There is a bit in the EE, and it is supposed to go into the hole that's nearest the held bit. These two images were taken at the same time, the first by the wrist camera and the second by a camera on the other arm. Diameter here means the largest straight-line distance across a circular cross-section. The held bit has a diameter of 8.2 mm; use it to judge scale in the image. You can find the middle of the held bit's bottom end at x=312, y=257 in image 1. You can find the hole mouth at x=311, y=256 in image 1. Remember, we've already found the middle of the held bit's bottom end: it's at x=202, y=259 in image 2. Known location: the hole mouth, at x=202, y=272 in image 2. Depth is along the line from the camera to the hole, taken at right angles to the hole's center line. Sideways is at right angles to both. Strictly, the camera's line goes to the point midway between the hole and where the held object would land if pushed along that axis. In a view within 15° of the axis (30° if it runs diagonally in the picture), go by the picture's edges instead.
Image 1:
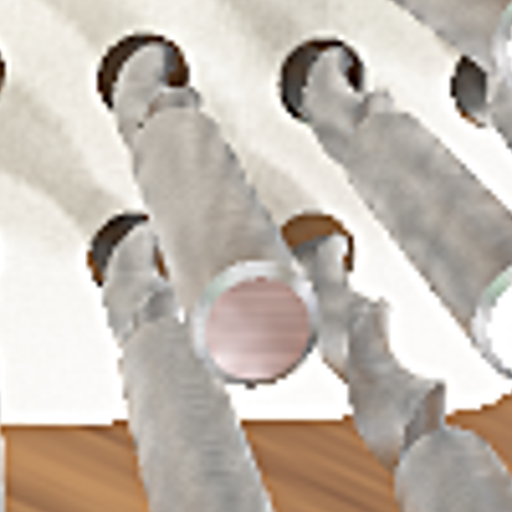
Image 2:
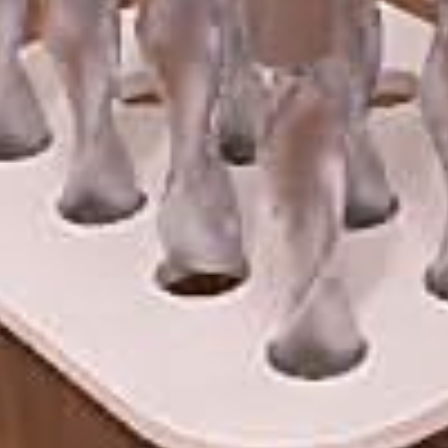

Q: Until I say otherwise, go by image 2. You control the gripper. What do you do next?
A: It's lined up and straight, so slide it straight in.
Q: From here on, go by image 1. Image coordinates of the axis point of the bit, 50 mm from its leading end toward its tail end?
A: x=428, y=450
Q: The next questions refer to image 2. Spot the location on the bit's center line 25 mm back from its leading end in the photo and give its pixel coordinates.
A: x=178, y=27
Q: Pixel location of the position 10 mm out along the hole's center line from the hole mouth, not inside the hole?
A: x=193, y=182
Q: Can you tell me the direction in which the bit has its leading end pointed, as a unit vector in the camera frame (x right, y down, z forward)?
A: [0.10, 0.90, 0.43]
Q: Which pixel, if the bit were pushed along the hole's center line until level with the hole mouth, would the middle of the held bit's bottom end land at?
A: x=203, y=270
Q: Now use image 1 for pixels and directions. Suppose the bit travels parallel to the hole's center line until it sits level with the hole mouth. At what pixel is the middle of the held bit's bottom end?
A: x=310, y=253
